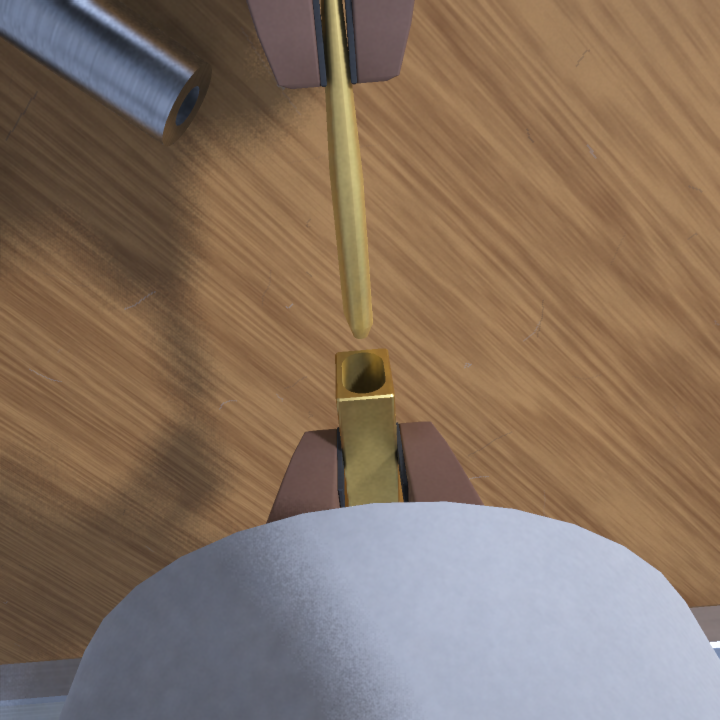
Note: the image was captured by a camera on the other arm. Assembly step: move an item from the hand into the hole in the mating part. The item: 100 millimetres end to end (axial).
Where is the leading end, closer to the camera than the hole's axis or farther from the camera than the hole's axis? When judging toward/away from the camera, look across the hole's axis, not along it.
Farther
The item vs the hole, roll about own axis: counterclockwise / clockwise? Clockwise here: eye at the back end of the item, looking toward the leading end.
Counterclockwise
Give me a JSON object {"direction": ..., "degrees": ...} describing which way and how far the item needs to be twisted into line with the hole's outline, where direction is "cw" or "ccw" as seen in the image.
{"direction": "cw", "degrees": 10}
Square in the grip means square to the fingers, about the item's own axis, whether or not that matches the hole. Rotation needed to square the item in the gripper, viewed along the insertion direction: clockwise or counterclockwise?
Clockwise
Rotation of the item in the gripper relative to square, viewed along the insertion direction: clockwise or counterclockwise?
Counterclockwise
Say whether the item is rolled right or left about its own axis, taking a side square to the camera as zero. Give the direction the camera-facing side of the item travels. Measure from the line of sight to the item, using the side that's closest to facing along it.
Right
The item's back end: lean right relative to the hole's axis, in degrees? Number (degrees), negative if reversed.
0
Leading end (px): (359, 331)
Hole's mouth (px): (363, 371)
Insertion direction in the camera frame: [0.07, 0.83, 0.56]
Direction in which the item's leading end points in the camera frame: [0.07, 0.83, 0.56]
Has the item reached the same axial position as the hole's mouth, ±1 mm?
Yes
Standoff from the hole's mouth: 0.5 mm
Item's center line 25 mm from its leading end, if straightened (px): (350, 231)
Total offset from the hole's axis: 15.9 mm
